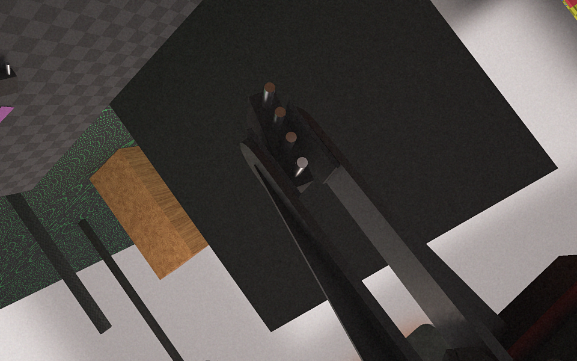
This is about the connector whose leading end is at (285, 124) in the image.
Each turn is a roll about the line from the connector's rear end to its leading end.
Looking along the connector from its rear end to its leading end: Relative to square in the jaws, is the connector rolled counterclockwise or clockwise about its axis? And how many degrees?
counterclockwise, 13.6 degrees
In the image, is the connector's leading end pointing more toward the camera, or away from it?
toward
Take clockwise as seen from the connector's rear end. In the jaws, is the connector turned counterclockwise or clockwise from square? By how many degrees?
counterclockwise, 13.6 degrees
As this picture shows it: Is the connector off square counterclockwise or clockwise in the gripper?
clockwise
